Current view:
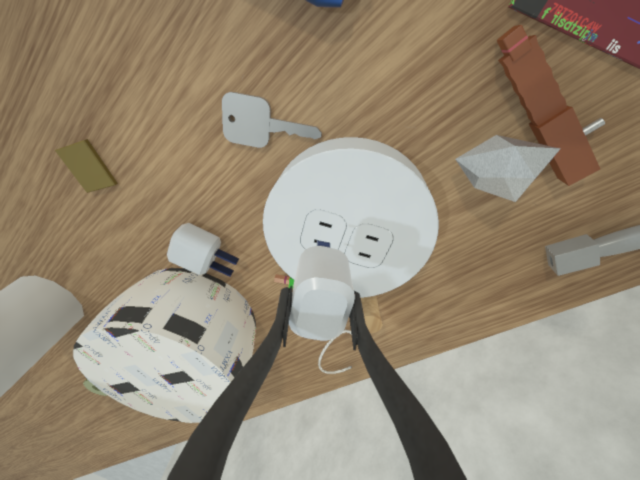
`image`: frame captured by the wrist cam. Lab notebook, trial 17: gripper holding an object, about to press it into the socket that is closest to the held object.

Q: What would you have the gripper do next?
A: Swing the object's tail end 5.8° left and 6.6° away from the camera, pivoting on its tip. Roll it 2.9° clockwise, as seen from its tail end. Shift the object 1.0 mm left and 5.9 mm away from the camera. Then slide it straight in.
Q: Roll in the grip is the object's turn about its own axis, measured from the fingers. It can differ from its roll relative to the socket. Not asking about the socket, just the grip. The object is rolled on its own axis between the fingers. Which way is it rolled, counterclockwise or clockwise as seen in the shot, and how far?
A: Clockwise, 8.4°
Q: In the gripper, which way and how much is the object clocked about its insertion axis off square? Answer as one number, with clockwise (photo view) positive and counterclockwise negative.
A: 8.4°
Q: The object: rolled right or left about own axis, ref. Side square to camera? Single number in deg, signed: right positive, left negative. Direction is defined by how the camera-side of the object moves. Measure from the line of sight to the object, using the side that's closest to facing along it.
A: 12.4
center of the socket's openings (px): (322, 233)
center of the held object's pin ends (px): (320, 253)
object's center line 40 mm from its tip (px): (320, 308)
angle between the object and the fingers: 0.0°
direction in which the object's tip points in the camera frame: [0.00, -0.47, 0.88]
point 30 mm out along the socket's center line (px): (315, 266)
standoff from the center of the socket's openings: 26.8 mm
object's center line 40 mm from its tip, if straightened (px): (308, 315)
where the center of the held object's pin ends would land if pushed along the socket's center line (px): (326, 225)
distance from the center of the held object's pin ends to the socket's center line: 6.0 mm
